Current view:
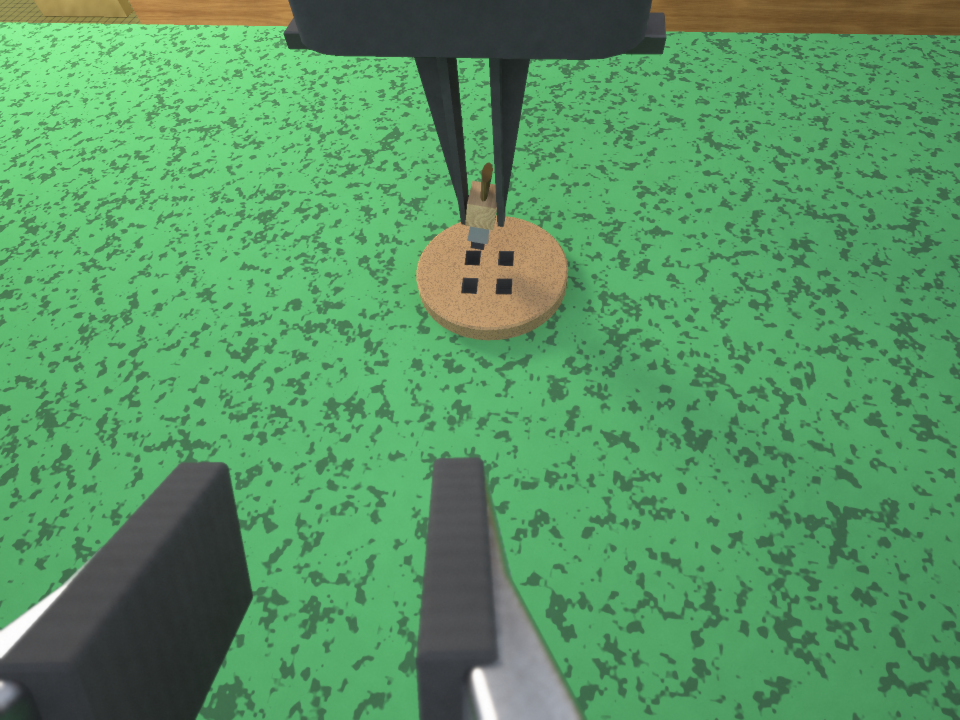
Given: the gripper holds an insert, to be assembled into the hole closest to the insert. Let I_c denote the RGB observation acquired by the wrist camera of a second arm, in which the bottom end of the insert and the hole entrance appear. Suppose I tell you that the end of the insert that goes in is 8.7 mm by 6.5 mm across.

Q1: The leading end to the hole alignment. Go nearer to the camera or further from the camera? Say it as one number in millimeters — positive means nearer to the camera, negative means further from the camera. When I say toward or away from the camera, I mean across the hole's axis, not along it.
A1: -1.6
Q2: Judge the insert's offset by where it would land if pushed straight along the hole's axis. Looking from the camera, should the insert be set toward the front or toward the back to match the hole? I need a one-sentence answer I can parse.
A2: It should be set toward the back.
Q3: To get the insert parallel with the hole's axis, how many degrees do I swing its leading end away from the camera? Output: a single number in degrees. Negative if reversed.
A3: -2
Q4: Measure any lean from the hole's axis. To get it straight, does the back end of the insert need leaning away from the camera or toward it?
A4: Away from the camera
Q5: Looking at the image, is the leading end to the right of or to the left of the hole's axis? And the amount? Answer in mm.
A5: 3.4 mm right
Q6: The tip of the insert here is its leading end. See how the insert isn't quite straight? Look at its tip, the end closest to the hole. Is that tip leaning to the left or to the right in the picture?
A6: Left
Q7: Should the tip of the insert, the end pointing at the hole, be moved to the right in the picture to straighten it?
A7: Yes
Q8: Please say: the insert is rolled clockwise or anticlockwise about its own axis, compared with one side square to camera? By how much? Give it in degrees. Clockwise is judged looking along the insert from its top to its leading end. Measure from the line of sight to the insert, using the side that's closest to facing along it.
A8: 3 degrees clockwise
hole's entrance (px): [472, 257]
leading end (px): [478, 242]
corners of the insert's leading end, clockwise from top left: [473, 235], [485, 237], [483, 250], [470, 248]
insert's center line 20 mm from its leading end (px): [482, 212]
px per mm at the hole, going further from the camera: 1.4
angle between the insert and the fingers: 9 degrees
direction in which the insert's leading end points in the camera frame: [-0.09, 0.51, 0.85]
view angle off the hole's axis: 44 degrees
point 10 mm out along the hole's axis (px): [471, 243]
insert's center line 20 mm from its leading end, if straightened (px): [475, 211]
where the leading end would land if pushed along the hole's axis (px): [479, 259]
